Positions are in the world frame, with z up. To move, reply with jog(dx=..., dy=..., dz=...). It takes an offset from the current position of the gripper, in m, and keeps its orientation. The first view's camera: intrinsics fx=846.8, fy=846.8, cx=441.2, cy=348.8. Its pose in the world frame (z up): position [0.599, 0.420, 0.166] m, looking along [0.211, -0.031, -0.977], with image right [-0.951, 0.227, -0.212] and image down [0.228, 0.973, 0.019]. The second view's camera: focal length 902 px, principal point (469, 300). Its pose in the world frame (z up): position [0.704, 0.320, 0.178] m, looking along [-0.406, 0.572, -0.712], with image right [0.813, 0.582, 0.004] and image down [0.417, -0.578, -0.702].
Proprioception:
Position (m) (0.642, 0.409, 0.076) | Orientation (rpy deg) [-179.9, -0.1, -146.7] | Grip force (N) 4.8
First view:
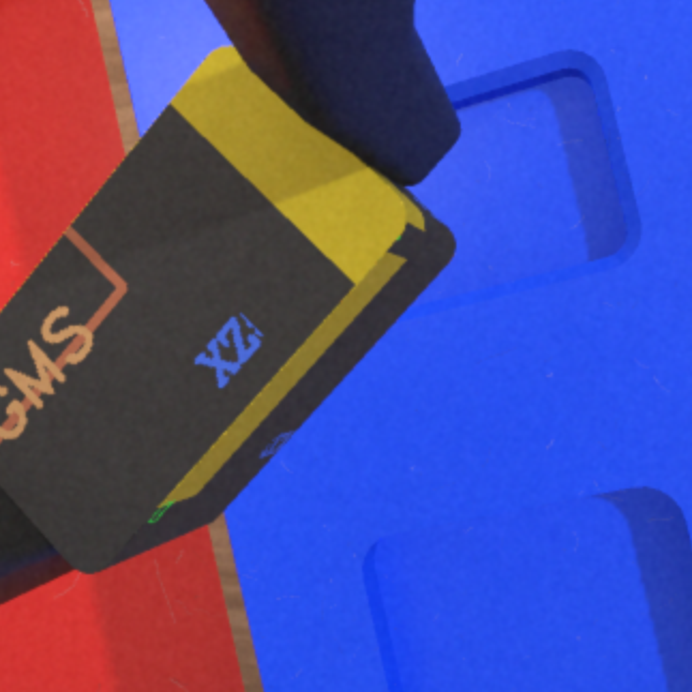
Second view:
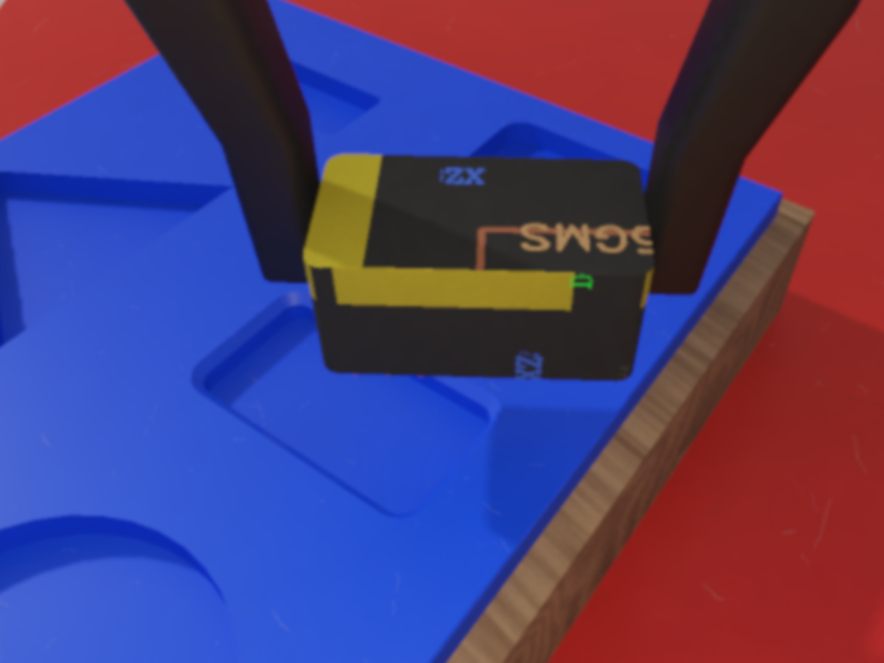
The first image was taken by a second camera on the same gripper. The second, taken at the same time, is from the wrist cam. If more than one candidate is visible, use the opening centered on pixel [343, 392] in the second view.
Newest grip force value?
4.8 N
